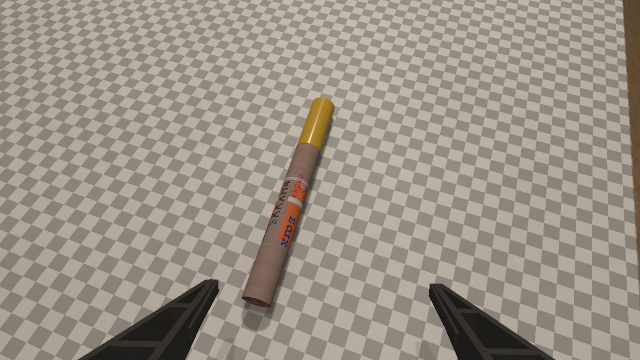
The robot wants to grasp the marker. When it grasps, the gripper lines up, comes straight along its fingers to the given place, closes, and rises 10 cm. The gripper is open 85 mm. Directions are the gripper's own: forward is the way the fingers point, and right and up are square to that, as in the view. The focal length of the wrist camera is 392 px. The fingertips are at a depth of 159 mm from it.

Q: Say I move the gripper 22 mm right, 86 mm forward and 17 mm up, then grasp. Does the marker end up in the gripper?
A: No

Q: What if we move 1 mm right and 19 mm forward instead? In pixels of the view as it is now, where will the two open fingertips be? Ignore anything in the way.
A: (232, 264) and (420, 268)

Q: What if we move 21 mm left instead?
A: (167, 284) and (377, 288)

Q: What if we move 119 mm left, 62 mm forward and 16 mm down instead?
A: (42, 253) and (190, 256)

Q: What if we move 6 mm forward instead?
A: (222, 278) and (425, 282)

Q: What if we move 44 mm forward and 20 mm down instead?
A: (242, 280) and (404, 283)

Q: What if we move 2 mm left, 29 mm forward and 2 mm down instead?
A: (230, 259) and (409, 262)

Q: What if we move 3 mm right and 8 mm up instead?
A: (225, 268) and (437, 272)
